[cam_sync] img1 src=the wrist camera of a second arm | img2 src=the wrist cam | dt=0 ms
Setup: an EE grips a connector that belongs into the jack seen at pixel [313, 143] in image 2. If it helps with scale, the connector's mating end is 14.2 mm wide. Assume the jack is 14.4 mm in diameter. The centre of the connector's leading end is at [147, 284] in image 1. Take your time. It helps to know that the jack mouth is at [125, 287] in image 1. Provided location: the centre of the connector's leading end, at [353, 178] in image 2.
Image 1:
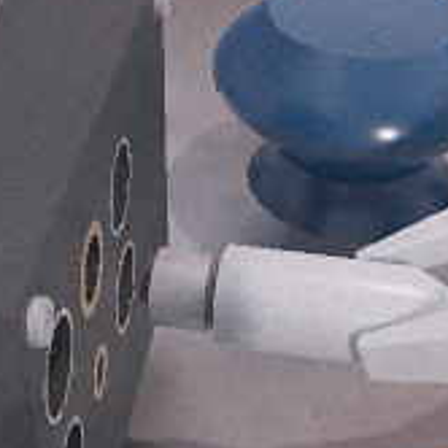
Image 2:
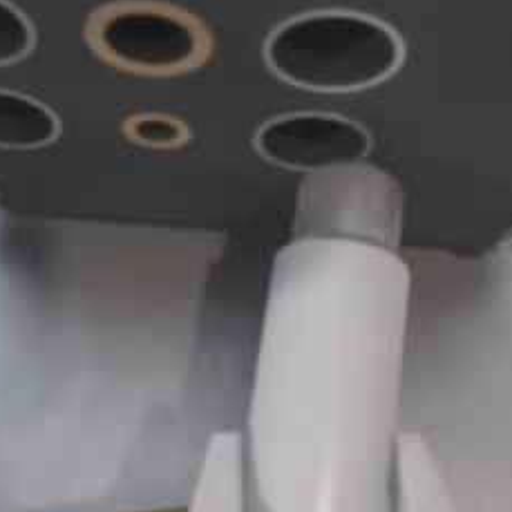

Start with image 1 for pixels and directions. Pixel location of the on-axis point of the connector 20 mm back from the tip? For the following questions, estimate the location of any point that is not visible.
[257, 298]
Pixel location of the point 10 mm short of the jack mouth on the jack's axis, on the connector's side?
[182, 292]
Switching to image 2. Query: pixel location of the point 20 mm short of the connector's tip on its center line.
[335, 310]
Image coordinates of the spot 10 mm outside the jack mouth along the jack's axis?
[309, 209]
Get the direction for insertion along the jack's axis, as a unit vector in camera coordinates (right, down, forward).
[0.09, -0.93, 0.35]
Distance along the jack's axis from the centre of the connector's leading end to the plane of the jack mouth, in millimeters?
3 mm
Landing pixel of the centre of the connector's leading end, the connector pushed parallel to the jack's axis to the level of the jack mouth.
[353, 161]
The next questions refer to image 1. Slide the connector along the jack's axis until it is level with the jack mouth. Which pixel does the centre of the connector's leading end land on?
[133, 283]
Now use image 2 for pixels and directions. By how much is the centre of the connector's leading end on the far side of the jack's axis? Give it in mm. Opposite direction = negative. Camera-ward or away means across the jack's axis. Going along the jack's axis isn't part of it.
5
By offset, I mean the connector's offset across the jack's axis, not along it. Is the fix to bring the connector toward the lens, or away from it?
Toward the lens, 5 mm.
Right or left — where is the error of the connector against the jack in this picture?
Right
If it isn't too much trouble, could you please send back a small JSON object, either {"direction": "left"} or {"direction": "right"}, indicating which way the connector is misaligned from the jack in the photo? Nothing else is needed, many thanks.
{"direction": "right"}
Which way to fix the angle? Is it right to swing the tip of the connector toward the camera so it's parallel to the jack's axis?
Yes
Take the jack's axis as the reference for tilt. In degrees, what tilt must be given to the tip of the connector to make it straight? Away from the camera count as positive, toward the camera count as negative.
-2.4°
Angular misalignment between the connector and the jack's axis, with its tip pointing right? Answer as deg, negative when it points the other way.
4.8
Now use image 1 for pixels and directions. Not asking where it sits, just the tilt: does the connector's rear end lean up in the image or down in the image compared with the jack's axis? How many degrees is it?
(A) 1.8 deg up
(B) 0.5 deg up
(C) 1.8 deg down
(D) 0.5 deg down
C
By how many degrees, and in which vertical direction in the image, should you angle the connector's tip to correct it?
1.8° down
